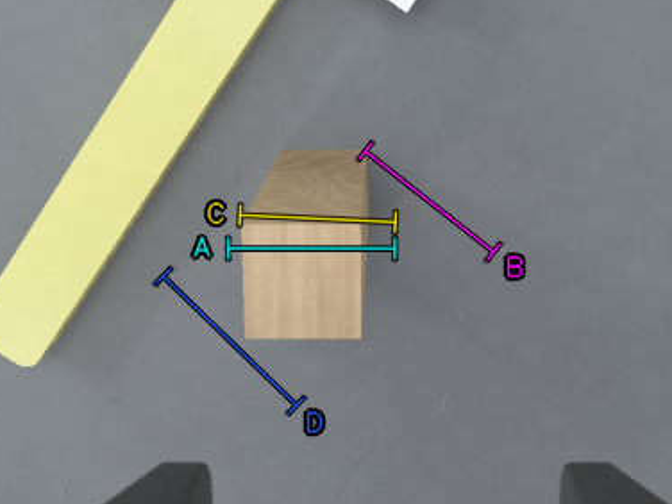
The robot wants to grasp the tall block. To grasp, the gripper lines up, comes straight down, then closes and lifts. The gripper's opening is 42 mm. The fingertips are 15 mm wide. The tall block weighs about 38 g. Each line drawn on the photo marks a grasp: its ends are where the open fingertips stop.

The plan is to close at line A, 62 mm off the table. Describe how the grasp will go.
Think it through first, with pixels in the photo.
Open fingertips: (228, 248) and (394, 248)
Way in: clear.
The fingers overlap it by 26 mm from their tips.
Width at the pads: 26 mm
Once gripped, the pads press on it head-on.
Weight: about 38 g
Center of mass: (315, 230), 0 mm horizontally from the middle of where it's gripped
The pads can hold that.
Answer: It's held firmly, and lifts cleanly.
